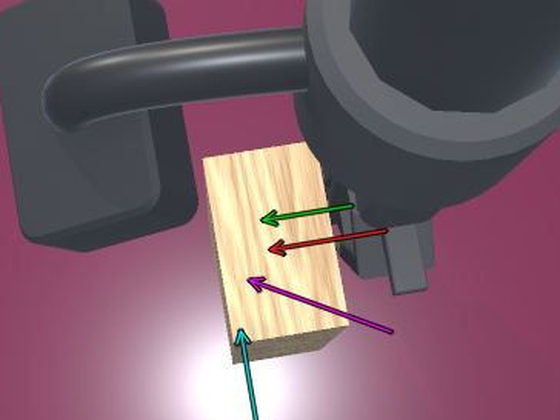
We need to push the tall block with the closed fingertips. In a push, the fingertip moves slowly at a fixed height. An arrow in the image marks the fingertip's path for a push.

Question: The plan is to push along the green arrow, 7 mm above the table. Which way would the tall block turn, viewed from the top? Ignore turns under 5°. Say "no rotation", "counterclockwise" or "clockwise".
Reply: counterclockwise
